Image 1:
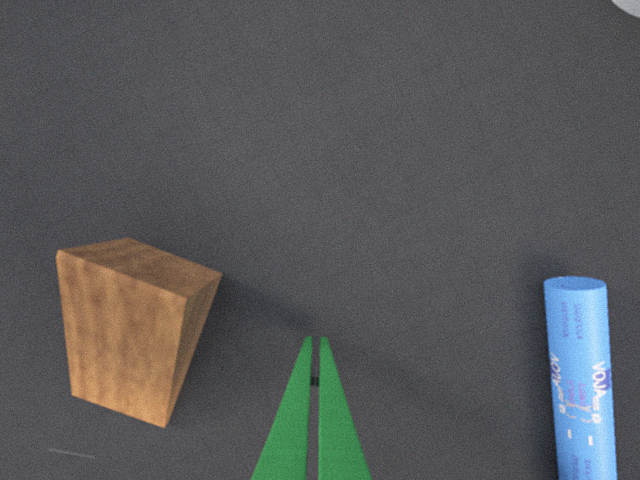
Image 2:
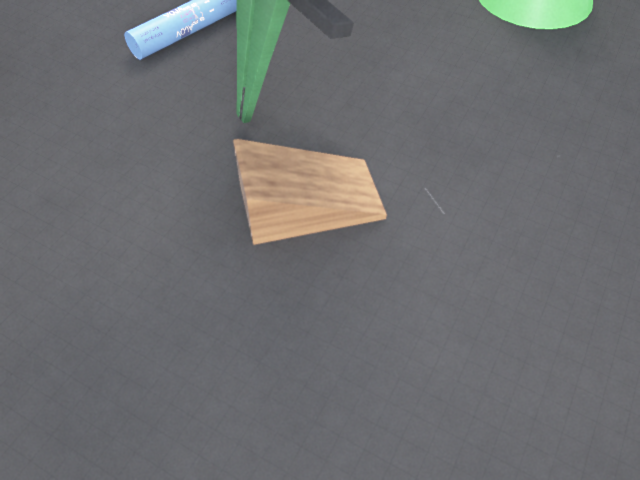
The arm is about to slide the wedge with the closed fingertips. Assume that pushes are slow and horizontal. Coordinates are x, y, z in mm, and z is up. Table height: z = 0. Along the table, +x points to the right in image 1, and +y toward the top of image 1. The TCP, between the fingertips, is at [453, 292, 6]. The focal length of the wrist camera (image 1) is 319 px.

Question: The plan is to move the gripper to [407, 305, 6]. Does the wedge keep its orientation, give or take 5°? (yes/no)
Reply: no

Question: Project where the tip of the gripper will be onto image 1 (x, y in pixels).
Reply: [179, 303]

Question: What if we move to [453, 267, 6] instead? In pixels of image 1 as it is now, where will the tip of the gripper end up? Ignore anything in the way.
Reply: [316, 410]
